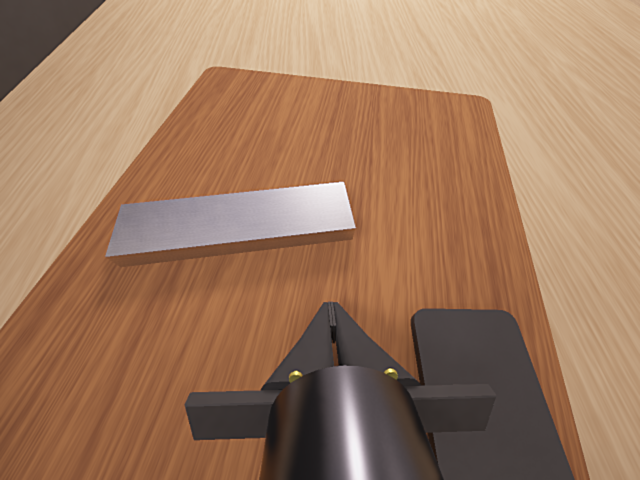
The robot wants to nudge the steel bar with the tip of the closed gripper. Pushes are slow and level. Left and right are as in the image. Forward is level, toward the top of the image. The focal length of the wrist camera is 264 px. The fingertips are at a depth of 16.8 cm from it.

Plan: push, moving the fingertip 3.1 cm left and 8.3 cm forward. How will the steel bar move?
It slides, and turns counterclockwise by about 20° (seen from above).

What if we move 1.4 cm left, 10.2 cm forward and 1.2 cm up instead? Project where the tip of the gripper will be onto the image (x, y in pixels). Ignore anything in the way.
(311, 178)
